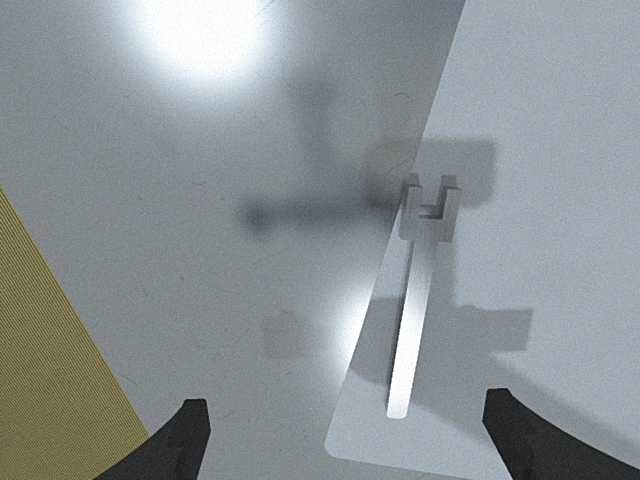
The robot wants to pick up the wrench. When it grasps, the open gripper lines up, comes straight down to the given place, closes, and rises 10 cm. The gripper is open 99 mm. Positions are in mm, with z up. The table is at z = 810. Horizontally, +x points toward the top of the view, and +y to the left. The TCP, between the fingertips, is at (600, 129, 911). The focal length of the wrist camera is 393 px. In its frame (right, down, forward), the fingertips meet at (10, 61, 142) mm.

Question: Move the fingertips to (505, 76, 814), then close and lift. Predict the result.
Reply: It's held firmly, and lifts cleanly.

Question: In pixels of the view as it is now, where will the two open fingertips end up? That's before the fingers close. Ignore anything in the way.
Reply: (335, 414) and (481, 408)

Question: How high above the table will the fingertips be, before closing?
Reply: 4 mm
